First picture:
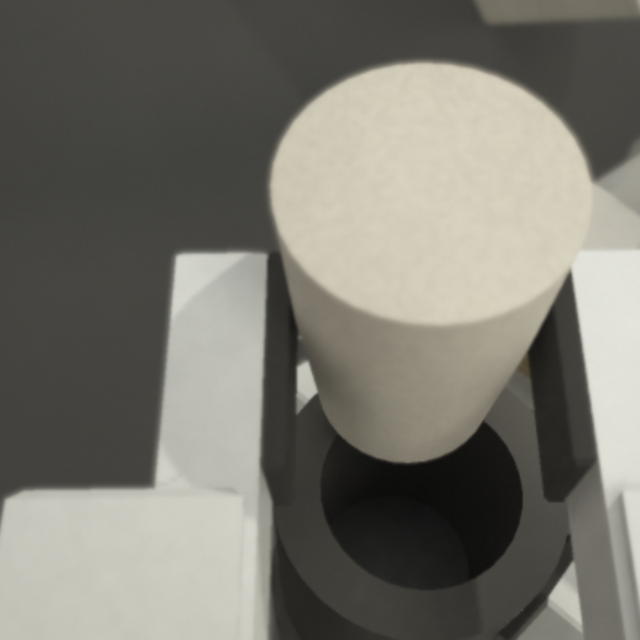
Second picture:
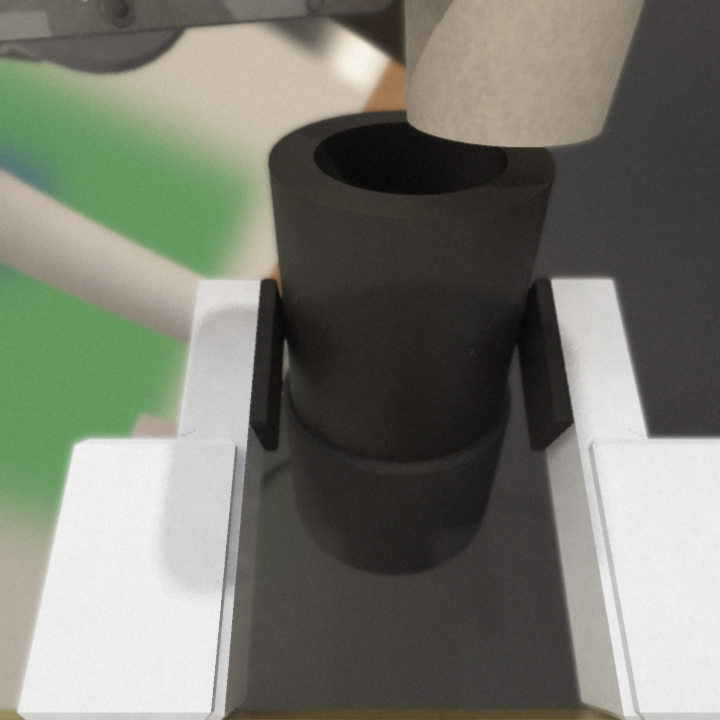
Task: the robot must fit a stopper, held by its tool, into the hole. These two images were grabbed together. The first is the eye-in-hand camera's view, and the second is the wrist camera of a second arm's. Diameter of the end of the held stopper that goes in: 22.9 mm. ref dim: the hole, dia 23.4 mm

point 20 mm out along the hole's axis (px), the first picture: [448, 414]
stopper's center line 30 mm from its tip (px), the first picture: [424, 229]
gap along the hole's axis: 6.1 mm
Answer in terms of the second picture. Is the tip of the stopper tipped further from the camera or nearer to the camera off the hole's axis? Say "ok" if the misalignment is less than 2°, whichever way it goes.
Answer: nearer
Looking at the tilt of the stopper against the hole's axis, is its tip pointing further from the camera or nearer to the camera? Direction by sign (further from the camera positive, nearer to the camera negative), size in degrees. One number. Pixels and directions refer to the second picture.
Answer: -4.3
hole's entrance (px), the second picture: [409, 154]
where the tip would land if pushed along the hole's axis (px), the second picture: [493, 176]
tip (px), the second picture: [502, 119]
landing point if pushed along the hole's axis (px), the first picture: [399, 402]
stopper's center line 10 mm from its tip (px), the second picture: [518, 8]
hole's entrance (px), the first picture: [421, 487]
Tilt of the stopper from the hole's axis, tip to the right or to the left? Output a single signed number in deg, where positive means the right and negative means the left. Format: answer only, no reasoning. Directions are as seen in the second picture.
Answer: 0.5
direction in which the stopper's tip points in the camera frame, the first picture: [0.00, 0.43, 0.90]
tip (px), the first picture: [404, 379]
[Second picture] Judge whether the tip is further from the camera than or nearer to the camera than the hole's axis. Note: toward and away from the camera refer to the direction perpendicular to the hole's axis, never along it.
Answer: nearer
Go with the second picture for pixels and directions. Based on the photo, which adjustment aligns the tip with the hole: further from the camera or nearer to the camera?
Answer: further
